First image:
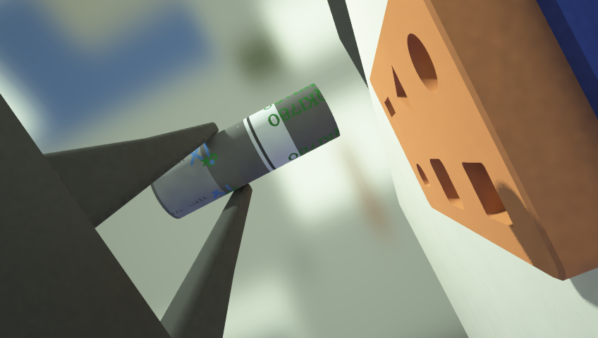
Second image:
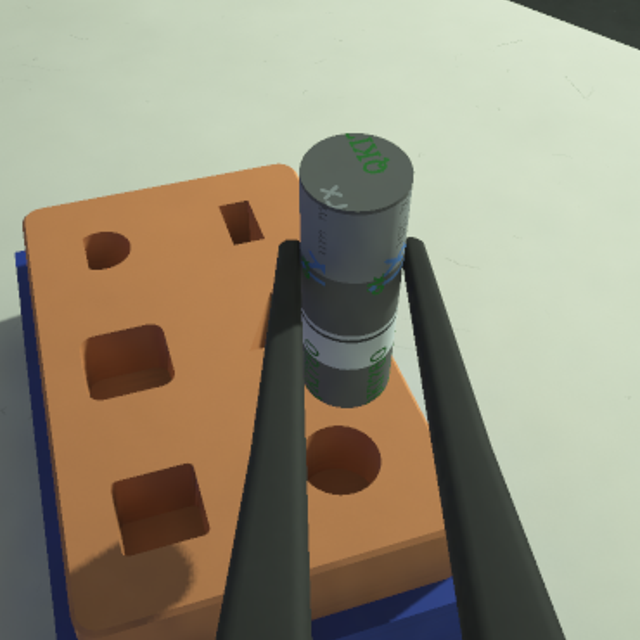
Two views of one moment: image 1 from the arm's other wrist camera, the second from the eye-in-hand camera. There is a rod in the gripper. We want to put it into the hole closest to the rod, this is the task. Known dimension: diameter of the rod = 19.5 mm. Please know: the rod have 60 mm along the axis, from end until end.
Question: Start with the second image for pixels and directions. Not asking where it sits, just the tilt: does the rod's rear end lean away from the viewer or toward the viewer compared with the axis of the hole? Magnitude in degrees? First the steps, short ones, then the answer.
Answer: If it were straight, the rod would be seen about 41° from end-on
It's seen about 34° from end-on
Its rear end leans 41 - 34 = 7° toward the viewer, so its leading end points away from the viewer
Answer: 7° toward

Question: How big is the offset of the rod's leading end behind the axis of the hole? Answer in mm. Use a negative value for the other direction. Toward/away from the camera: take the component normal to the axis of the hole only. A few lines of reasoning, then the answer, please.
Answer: The second image: leading end at (345, 369), hole at (339, 459)
The first image: leading end at (326, 109), hole at (422, 63)
Let g be the gap along the axis, d the offset away from the second image's camera, and s the offset to the right in the second image
s ≈ 0.3 mm
In the second image it looks 19.2 mm out along the axis: 0.58 g + 0.82 d = 19.2
In the first image it looks 32.1 mm out along the axis: 0.96 g + 0.26 d - 0.06 s = 32.1
Solving: g = 33.5 mm, d = -0.3 mm
Answer: -0.3
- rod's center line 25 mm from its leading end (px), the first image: (259, 144)
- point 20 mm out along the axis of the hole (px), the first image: (363, 92)
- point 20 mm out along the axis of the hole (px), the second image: (342, 407)
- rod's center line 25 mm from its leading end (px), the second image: (349, 299)
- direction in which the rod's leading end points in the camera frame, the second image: [0.01, 0.68, 0.74]
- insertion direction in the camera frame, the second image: [0.01, 0.76, 0.65]
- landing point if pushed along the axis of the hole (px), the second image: (341, 459)
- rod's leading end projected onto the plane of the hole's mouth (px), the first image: (421, 62)

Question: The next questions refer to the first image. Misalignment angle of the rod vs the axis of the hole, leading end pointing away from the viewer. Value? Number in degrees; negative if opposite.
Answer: 7

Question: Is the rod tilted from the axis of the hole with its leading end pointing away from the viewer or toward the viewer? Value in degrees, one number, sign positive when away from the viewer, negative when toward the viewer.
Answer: 7
